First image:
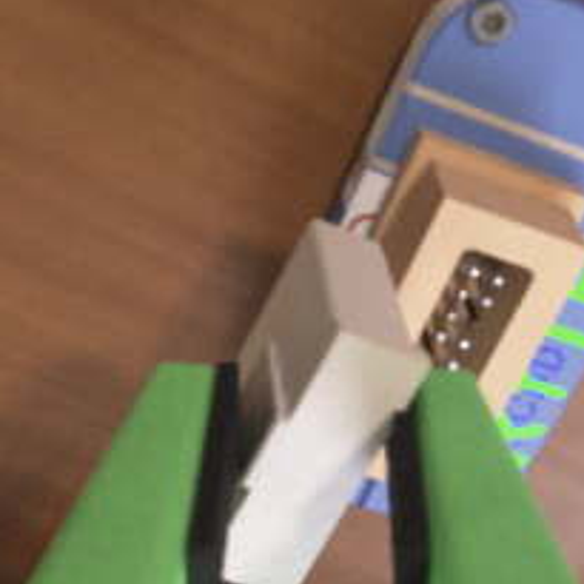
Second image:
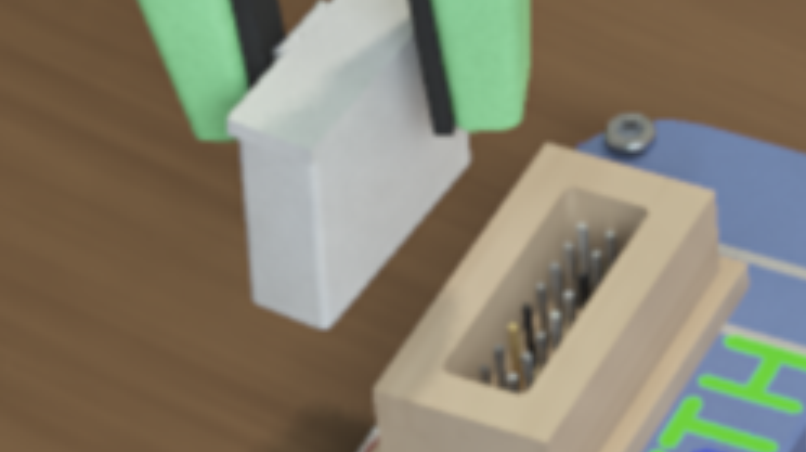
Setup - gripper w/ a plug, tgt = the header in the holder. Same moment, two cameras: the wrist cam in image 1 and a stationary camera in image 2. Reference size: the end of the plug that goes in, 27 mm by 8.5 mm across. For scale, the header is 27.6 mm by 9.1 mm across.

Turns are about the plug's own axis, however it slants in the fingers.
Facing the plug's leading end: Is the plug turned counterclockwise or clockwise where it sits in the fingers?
Counterclockwise
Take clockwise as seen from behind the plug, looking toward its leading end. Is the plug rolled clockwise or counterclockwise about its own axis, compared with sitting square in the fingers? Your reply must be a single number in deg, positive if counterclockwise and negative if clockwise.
-25
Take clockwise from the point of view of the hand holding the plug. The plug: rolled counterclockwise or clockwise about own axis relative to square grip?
Clockwise
